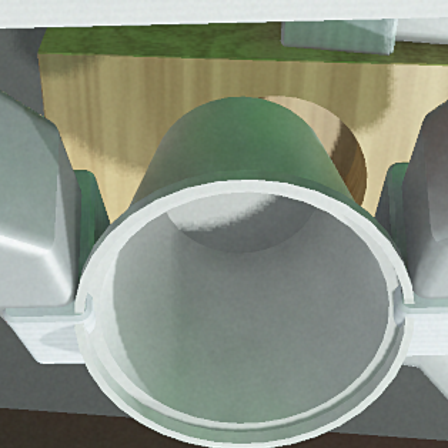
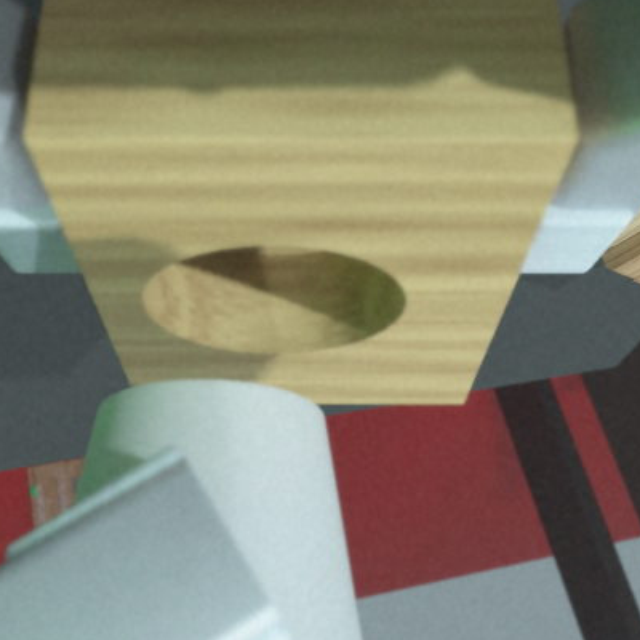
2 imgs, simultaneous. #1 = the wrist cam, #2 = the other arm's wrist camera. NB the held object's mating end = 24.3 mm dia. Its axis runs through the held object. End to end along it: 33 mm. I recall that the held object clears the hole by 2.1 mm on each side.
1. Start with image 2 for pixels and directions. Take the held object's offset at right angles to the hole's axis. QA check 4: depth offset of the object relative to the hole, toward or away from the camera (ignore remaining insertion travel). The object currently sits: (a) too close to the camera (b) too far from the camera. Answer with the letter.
b
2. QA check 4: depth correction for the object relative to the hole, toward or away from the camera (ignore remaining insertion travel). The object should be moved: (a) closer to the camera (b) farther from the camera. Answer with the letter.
a
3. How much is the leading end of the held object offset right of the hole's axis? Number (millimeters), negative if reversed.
-6.5
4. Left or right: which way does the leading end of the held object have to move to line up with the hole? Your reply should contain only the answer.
right
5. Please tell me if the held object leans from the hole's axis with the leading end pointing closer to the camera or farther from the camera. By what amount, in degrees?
0 degrees
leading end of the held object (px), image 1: (240, 180)
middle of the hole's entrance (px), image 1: (272, 185)
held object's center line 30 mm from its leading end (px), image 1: (244, 313)
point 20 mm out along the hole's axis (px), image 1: (278, 259)
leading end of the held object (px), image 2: (211, 418)
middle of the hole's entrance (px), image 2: (274, 305)
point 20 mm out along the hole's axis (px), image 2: (272, 489)
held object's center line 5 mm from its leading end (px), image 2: (209, 464)
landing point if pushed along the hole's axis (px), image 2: (215, 324)
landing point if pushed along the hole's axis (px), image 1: (239, 143)
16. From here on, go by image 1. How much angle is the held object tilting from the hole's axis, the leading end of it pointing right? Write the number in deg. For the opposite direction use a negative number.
0
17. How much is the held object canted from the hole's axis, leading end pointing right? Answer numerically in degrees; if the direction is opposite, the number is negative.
0
